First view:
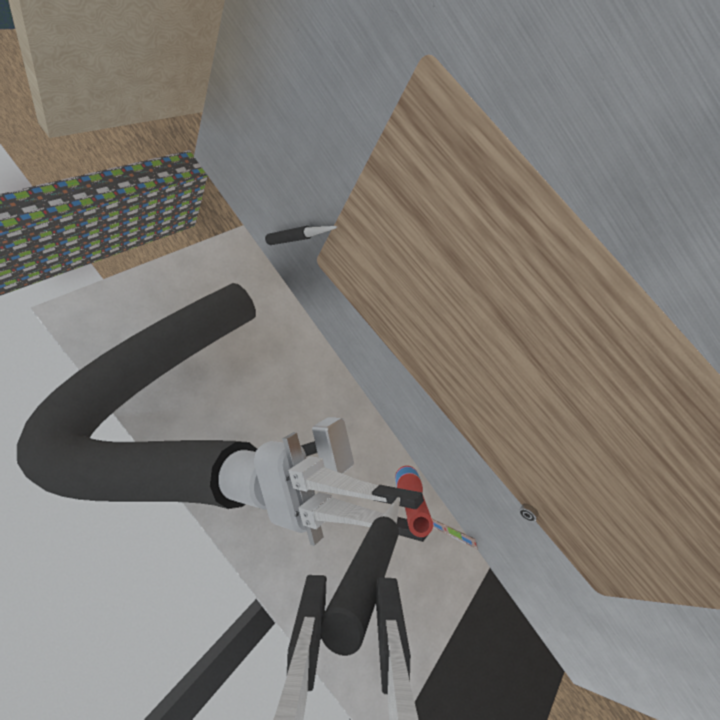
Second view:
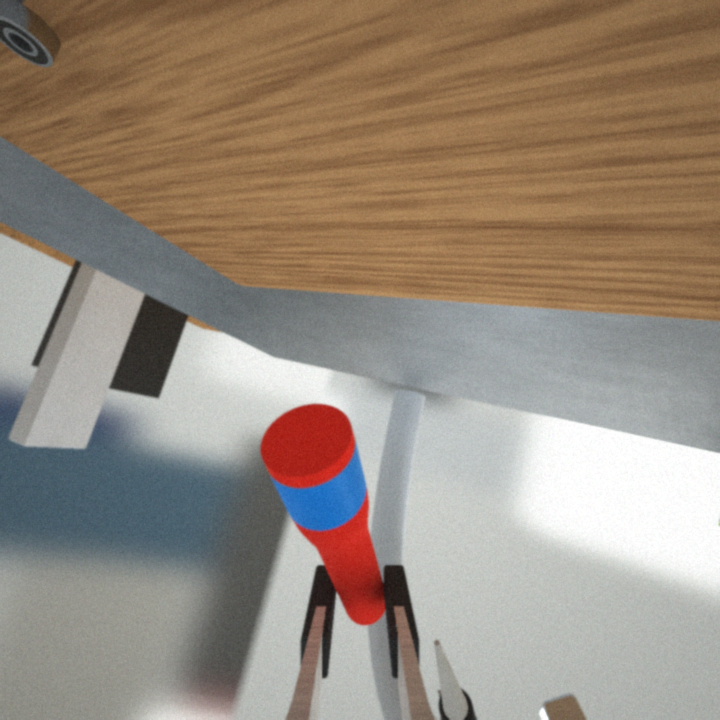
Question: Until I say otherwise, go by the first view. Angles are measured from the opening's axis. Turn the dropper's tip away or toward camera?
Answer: toward

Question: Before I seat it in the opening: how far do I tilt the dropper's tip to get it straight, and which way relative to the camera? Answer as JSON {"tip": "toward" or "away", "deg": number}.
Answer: {"tip": "toward", "deg": 6}

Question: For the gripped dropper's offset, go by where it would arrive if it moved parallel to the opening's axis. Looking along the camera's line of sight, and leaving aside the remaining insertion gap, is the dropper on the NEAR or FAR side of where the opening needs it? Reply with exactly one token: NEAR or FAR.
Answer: NEAR

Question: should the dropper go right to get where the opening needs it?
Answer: yes

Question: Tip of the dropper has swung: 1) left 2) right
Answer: 2

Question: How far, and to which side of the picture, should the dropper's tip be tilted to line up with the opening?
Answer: 11° to the left

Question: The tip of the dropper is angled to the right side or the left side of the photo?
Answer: It is angled to the right side.
